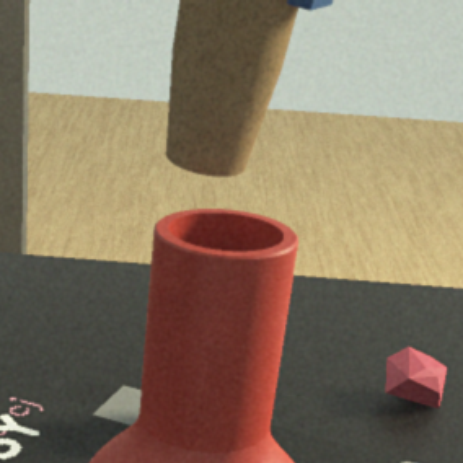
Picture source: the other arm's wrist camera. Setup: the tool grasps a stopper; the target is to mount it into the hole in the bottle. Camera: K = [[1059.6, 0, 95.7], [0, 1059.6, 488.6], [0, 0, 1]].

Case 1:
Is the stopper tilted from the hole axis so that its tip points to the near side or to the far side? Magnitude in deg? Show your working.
Tip at [205, 160]
20 mm back along its center line: [229, 45]
If it were straight, that would be at [217, 41]
The difference has a component of 1.6 px to the near side
At about 1.08 px/mm, that's 1.6 / 1.08 = 1.5 mm
Its tail end leans asin(1.5 / 20) = 4° that way, so its tip points to the far side
So: Far side, 4°
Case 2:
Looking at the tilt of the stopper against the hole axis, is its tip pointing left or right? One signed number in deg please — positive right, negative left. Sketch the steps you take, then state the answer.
Tip at [205, 160]
20 mm back along its center line: [229, 45]
If it were straight, that would be at [217, 41]
The difference has a component of 12.6 px right
At about 5.96 px/mm, that's 12.6 / 5.96 = 2.1 mm
Its tail end leans asin(2.1 / 20) = 6° that way, so its tip points left
So: -6
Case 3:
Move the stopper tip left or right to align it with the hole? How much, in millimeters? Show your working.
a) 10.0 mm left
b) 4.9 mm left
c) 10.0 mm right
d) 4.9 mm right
Tip at [205, 160], hole at [226, 231]
Gap along the axis ≈ 7.5 mm
Pushed straight in, it lands at [201, 201]
Its miss has a component of 27.8 px left
Scale that way ≈ 5.67 px/mm
Offset = 27.8 / 5.67 = 4.9 mm
So: d
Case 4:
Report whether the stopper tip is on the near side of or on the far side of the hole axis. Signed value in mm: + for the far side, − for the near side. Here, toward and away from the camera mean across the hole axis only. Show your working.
Tip at [205, 160], hole at [226, 231]
Gap along the axis ≈ 7.5 mm
Pushed straight in, it lands at [201, 201]
Its miss has a component of 27.0 px to the far side
Scale that way ≈ 1.8 px/mm
Offset = 27.0 / 1.8 = 15.0 mm
So: 15.0
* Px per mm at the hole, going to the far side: 1.9
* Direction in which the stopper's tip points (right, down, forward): [-0.14, 0.78, 0.61]
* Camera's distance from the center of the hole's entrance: 18.8 cm
